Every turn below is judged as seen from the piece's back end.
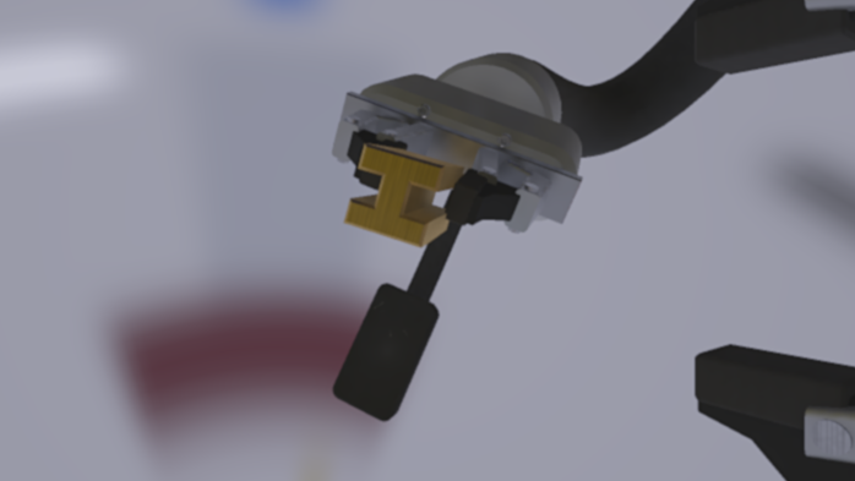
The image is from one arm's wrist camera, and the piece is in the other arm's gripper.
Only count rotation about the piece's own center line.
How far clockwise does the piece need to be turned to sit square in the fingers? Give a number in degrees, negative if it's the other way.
-5
